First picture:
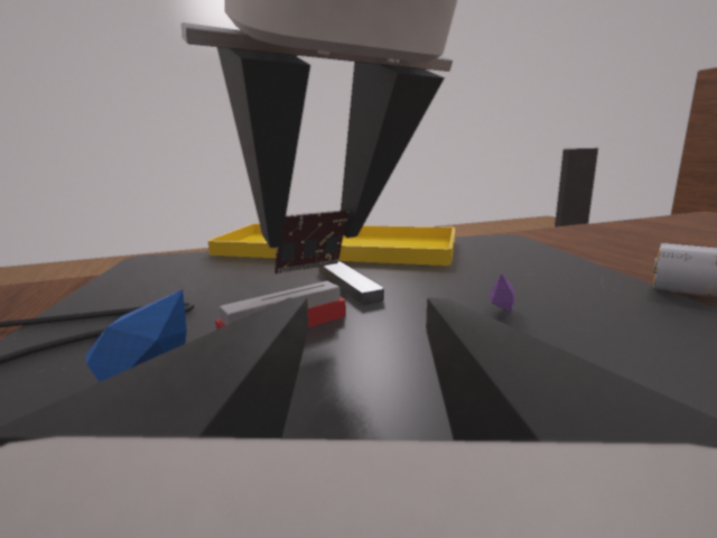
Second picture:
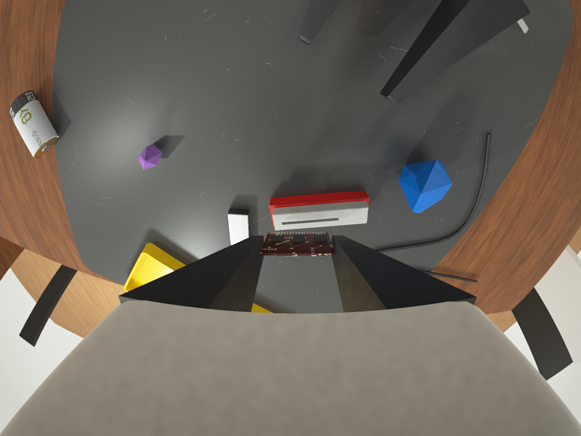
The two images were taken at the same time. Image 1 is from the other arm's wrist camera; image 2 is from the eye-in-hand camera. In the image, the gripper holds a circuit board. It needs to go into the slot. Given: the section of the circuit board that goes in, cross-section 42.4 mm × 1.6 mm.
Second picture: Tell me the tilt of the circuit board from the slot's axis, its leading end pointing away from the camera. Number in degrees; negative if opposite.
22
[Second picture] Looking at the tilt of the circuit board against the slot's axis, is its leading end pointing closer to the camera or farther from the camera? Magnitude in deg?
farther, 22°
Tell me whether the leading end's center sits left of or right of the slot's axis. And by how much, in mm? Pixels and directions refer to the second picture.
left, 10 mm
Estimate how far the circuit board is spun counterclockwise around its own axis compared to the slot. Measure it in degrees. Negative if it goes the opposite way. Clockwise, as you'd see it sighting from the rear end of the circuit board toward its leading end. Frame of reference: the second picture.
-5
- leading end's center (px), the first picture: (307, 268)
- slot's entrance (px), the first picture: (294, 292)
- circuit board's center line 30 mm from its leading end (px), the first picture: (313, 226)
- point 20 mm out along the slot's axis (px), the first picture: (292, 260)
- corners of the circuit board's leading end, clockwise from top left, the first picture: (274, 272), (336, 262), (338, 264), (275, 274)
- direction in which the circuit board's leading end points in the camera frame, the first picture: [-0.17, 0.81, 0.56]
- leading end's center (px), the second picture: (297, 233)
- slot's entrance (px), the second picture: (310, 221)
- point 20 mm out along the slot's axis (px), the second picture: (311, 238)
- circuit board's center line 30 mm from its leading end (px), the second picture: (297, 248)
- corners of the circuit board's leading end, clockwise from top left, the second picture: (268, 231), (327, 231), (327, 234), (268, 234)
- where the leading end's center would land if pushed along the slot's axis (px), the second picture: (297, 221)
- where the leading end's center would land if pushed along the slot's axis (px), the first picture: (308, 289)
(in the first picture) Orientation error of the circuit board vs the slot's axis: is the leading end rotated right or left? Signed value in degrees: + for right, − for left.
-9
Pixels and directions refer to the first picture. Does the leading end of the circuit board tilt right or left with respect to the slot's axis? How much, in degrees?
left, 9°
